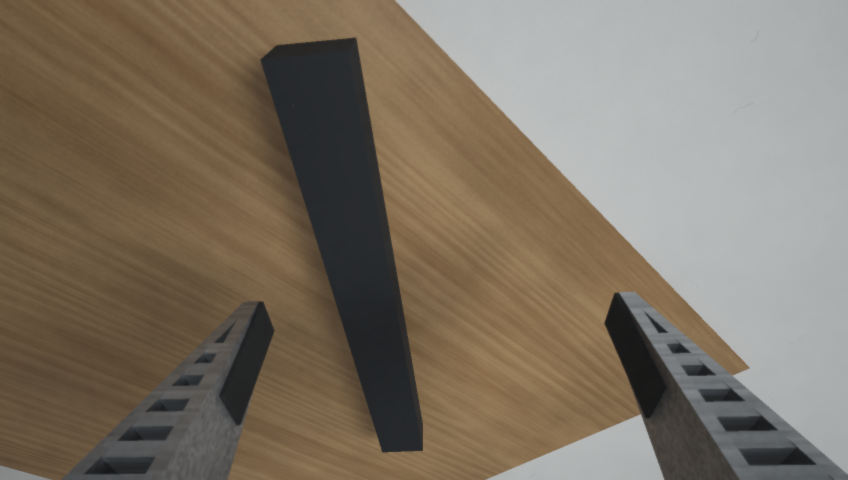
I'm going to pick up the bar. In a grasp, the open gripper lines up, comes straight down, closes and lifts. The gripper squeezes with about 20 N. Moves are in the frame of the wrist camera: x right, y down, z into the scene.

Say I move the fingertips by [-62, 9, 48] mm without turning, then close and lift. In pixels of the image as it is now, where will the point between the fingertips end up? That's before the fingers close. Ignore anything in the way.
[248, 312]

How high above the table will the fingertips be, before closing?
8 mm

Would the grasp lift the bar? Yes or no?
No
